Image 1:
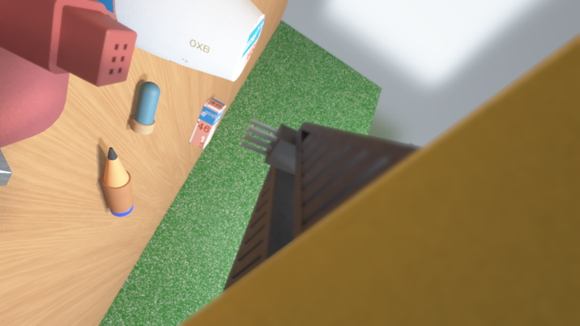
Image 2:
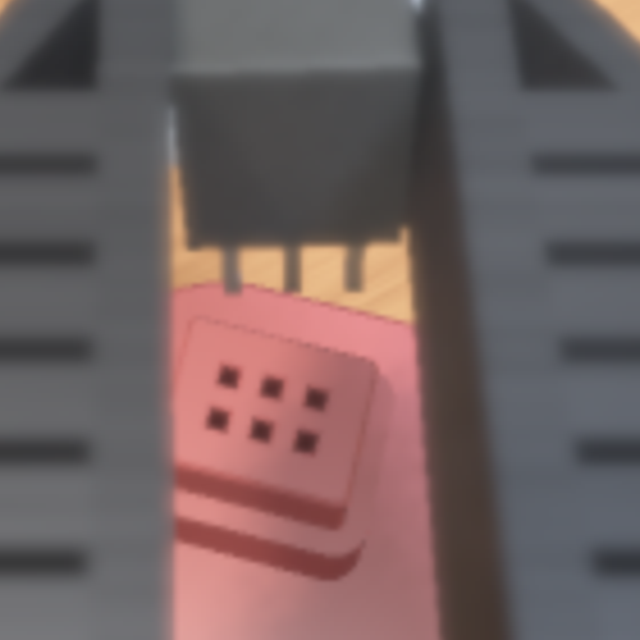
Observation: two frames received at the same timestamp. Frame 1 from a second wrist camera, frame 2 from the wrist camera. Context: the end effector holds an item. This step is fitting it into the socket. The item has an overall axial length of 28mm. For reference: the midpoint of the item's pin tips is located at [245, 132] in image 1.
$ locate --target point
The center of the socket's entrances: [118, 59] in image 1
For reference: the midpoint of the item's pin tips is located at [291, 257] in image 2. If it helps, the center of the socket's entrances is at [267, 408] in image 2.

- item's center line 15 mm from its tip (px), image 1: [288, 150]
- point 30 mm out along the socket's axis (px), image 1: [220, 114]
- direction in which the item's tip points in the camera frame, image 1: [-0.88, -0.35, -0.31]
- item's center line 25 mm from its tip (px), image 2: [289, 27]
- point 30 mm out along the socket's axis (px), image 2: [271, 296]
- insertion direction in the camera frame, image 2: [0.05, 0.42, 0.91]
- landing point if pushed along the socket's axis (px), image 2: [281, 413]
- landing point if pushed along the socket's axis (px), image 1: [117, 63]
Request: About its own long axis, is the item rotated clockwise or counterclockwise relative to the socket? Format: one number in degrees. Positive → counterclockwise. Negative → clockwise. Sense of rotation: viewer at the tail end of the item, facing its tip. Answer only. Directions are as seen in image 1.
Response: 15
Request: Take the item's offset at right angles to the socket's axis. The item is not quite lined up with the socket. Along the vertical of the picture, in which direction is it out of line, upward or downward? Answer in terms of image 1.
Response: Downward
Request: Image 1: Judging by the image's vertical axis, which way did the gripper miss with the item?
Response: Down
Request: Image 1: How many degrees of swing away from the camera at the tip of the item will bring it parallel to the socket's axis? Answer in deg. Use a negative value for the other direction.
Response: 6
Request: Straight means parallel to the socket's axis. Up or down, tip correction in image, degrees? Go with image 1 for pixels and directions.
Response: Up 6°
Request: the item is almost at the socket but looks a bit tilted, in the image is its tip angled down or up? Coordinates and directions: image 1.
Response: its tip is angled down.
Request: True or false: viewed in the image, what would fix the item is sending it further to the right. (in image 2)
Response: False
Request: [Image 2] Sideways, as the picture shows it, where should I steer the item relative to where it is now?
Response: Further left
